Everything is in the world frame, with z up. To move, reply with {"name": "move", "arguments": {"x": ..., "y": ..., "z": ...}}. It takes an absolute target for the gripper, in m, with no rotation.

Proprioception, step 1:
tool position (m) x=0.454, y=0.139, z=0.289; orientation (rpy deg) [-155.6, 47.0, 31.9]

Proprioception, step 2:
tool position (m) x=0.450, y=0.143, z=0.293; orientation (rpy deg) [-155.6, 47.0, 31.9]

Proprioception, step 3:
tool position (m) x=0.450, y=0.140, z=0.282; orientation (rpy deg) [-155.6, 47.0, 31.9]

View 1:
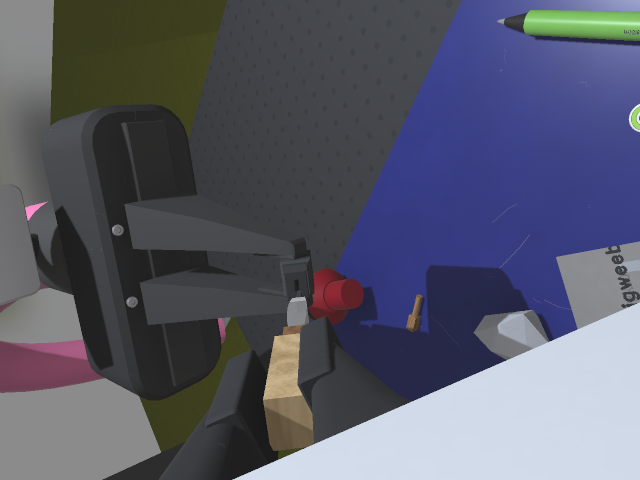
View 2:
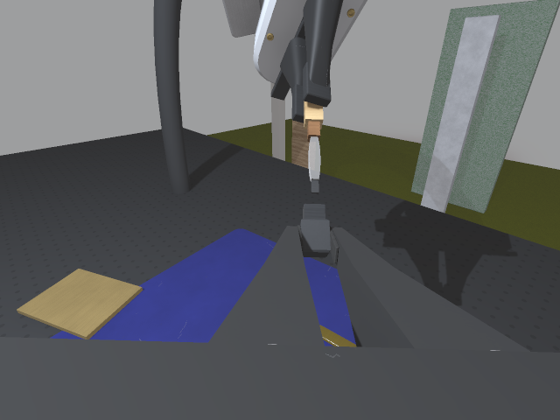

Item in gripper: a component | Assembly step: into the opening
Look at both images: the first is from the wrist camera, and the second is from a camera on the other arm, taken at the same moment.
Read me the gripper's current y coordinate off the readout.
0.140

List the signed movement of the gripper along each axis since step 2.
x=0.000, y=-0.003, z=-0.011
